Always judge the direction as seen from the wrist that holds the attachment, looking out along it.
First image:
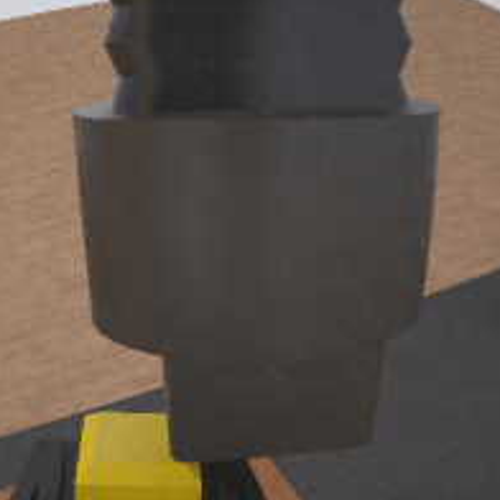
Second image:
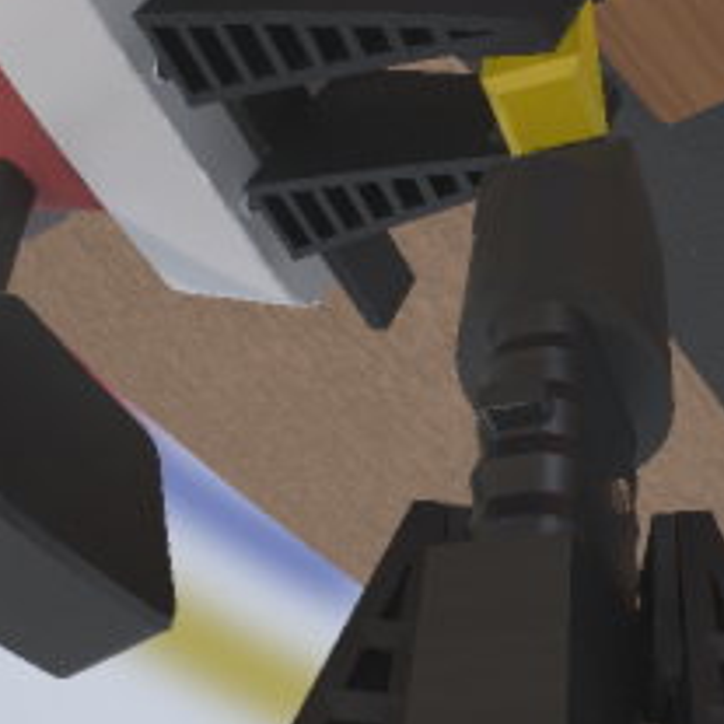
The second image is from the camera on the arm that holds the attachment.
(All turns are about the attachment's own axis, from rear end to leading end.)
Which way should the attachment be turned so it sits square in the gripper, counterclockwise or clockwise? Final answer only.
clockwise
